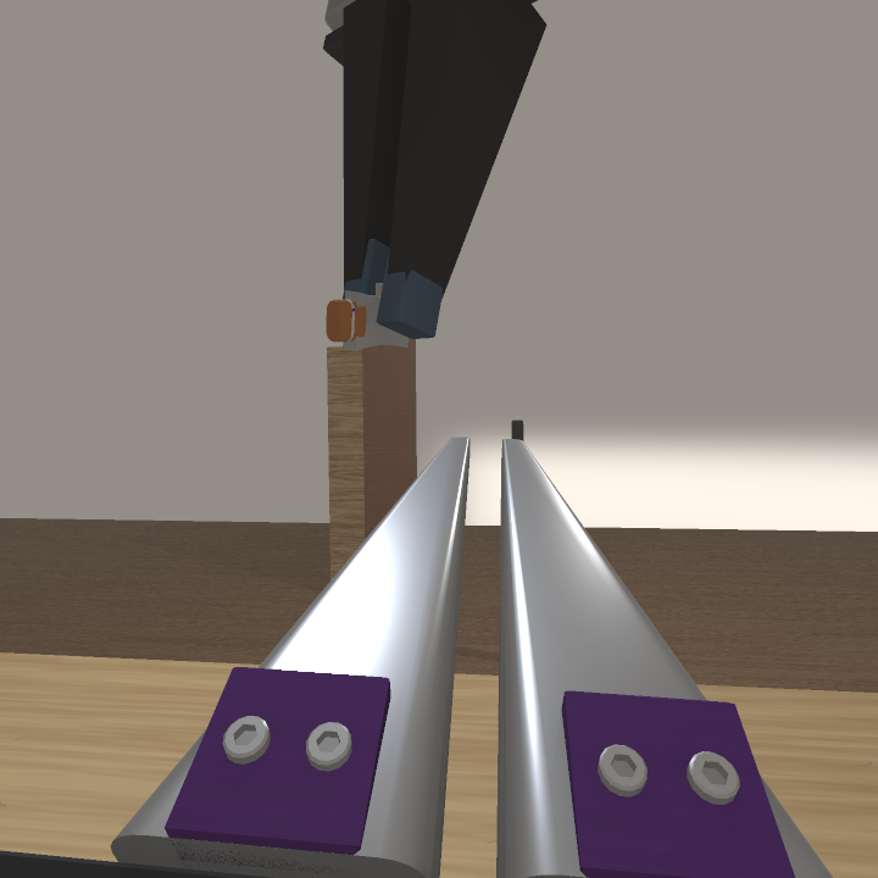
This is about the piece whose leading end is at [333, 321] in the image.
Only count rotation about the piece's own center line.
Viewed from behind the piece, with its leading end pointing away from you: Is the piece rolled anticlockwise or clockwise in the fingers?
anticlockwise
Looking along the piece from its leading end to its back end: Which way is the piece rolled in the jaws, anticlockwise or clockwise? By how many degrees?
11° clockwise
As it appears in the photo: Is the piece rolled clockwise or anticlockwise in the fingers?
clockwise
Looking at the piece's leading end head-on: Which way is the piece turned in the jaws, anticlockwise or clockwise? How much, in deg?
11° clockwise
